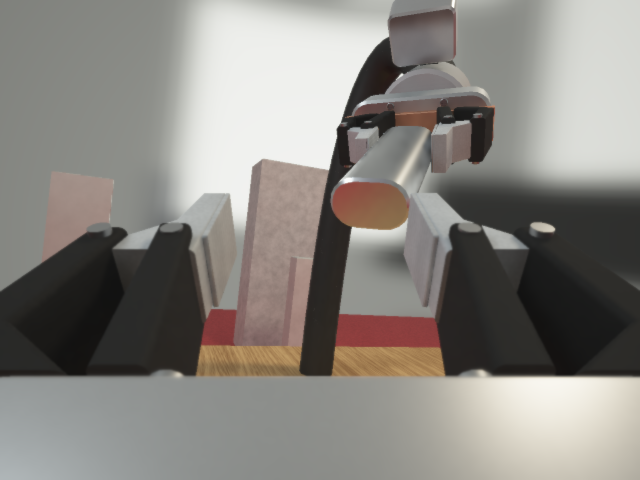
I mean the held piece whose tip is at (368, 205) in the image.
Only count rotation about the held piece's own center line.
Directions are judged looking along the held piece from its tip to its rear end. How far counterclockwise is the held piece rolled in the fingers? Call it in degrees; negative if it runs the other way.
-3

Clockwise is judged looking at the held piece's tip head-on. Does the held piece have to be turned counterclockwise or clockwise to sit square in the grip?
counterclockwise

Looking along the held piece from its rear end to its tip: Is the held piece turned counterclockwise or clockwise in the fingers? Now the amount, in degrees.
counterclockwise, 3 deg
